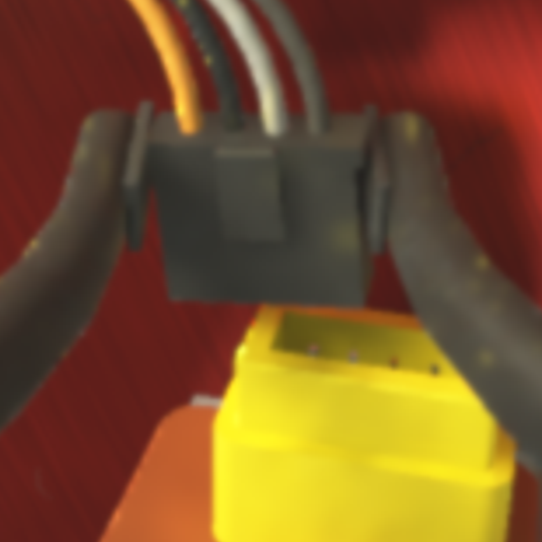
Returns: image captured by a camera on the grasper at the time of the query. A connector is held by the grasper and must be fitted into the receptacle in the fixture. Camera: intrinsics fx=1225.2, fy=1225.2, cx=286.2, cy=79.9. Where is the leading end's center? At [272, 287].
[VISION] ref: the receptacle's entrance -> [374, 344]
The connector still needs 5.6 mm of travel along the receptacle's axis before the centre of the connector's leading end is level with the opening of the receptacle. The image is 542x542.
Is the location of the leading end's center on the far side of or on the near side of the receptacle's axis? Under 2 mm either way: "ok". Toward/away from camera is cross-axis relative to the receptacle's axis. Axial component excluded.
ok
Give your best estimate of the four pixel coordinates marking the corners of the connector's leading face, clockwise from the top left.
[187, 265], [373, 274], [364, 311], [168, 301]
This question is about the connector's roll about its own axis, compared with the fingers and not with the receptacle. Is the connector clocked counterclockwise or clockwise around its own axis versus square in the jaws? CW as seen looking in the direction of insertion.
Clockwise
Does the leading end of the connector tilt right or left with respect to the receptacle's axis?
Right
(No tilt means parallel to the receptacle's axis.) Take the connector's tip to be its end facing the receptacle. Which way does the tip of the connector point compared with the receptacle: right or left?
Right
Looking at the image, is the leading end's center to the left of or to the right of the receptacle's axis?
Left
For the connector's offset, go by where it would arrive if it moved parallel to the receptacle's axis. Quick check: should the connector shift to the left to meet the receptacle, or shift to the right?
It should shift to the right.
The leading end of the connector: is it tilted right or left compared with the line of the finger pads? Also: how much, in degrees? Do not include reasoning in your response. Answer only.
Right, 5.7°
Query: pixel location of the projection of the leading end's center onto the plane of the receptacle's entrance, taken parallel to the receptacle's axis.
[270, 334]
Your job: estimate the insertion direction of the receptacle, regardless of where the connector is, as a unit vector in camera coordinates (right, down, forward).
[-0.03, 0.92, 0.39]
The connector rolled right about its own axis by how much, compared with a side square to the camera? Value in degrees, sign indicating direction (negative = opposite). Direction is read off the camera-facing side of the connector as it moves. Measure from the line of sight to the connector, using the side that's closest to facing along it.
-15.7
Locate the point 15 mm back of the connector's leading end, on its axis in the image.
[258, 155]
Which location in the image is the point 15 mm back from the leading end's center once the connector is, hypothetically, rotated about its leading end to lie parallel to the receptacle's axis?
[276, 154]
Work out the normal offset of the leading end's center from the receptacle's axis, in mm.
10.7 mm
